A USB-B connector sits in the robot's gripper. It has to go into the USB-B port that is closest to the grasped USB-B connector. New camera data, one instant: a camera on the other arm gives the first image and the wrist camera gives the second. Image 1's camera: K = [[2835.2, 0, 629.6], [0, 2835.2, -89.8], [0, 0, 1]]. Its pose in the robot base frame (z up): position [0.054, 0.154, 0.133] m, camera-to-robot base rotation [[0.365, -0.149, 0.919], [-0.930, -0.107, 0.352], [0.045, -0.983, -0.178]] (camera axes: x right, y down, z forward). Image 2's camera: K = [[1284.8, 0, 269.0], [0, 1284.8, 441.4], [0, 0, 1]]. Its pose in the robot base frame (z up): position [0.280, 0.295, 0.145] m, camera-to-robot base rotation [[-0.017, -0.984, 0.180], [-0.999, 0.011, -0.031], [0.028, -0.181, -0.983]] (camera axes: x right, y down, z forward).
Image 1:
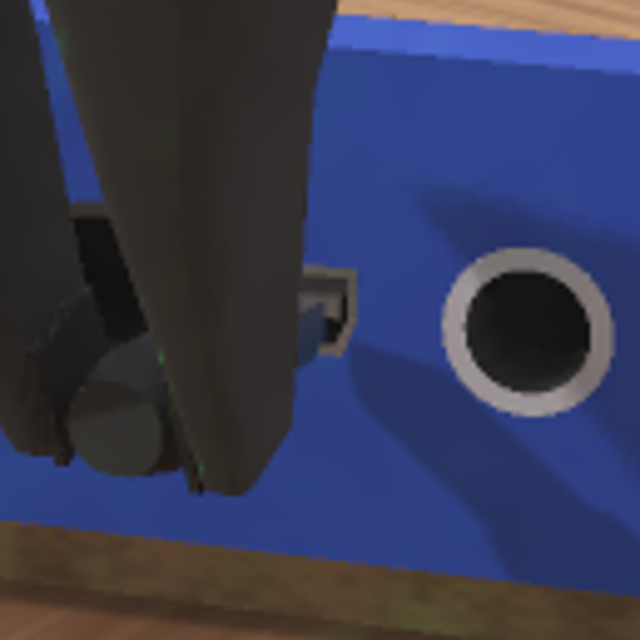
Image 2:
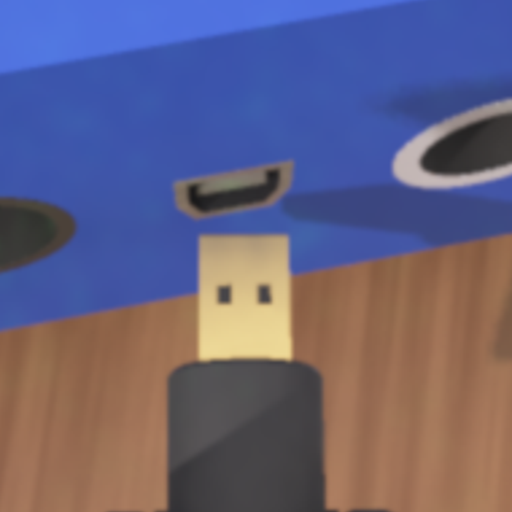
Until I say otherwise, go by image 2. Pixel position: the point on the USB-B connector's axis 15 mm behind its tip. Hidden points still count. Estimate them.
[245, 405]
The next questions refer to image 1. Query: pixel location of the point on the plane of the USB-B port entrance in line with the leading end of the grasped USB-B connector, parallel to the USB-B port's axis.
[308, 308]
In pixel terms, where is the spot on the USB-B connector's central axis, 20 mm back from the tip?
[201, 378]
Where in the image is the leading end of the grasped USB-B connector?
[293, 323]
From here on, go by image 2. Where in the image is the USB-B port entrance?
[233, 192]
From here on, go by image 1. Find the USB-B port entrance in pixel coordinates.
[309, 309]
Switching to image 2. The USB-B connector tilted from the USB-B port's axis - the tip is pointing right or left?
right
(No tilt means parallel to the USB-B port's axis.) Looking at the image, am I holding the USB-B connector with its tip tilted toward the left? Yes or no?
No
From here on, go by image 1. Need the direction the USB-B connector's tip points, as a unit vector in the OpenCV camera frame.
[0.36, -0.15, 0.92]
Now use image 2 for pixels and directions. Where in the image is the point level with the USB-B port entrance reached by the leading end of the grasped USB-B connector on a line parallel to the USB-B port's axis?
[231, 192]
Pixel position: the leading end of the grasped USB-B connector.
[243, 247]
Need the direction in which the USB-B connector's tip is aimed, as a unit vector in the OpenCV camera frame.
[-0.02, -0.98, 0.18]
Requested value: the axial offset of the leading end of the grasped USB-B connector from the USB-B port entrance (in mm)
5.4
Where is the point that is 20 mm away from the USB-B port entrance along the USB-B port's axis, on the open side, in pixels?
[277, 398]
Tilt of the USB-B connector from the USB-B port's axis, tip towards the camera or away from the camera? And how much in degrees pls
1 deg away
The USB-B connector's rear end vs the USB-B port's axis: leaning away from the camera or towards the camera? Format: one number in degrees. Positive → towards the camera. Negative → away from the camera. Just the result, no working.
1
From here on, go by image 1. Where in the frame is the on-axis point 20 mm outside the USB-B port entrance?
[253, 366]
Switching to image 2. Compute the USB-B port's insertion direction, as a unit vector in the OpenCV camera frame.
[-0.20, -0.96, 0.17]
